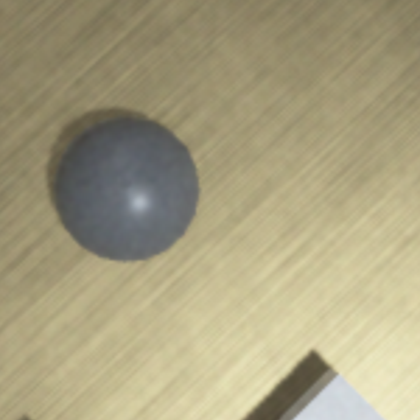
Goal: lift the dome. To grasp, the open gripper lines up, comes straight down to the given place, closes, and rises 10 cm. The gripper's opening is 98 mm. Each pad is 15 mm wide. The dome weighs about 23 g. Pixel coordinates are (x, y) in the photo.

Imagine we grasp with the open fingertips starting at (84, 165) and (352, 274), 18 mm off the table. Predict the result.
A finger hits the dome on the way in.
